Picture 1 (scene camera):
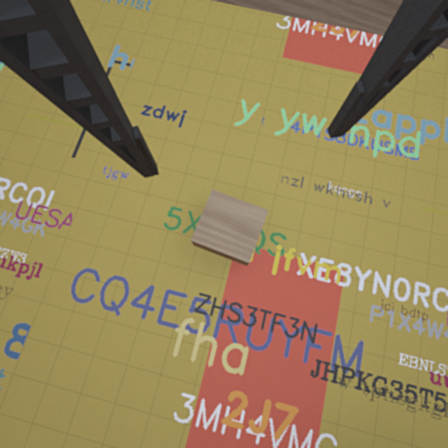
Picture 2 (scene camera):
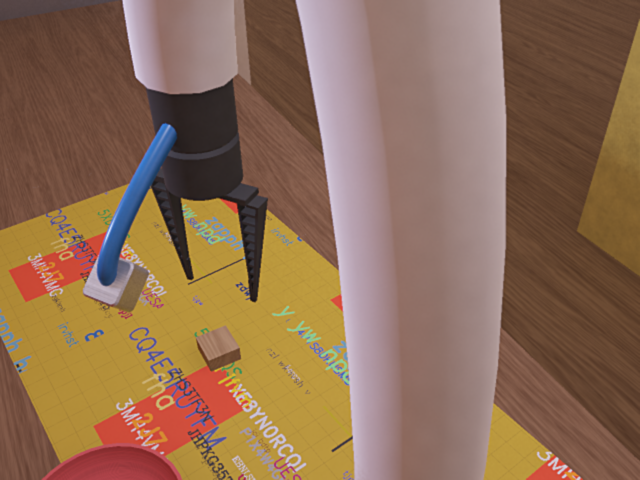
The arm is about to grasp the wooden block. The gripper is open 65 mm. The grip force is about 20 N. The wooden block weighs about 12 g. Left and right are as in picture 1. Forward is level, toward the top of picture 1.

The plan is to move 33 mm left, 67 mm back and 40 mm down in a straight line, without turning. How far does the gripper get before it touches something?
All the way
